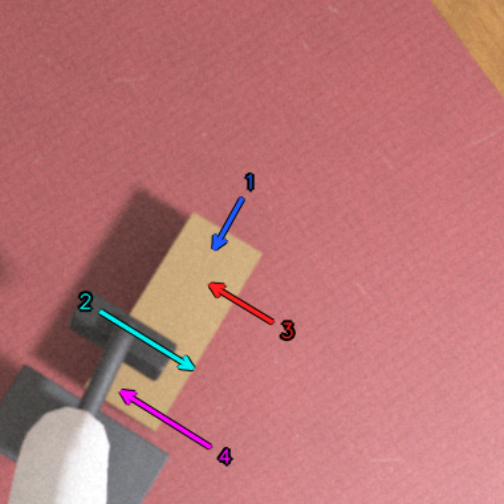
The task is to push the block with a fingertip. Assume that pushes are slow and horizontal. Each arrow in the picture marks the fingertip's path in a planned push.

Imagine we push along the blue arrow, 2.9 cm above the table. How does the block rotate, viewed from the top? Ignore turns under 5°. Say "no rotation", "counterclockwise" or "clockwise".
no rotation
